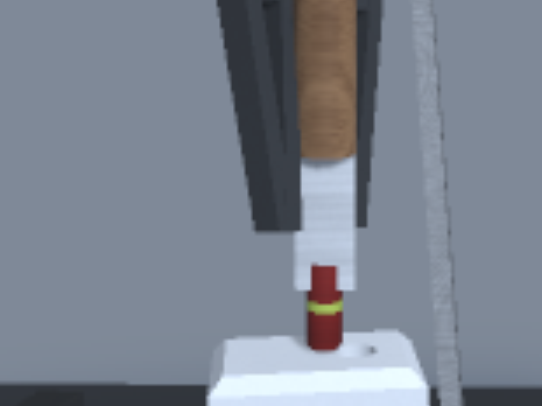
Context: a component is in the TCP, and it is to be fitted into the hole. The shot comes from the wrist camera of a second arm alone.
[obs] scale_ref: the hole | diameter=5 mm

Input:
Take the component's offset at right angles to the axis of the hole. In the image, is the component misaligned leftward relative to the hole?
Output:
Yes

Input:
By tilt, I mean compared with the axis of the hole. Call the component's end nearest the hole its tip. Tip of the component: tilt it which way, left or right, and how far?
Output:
4° to the right
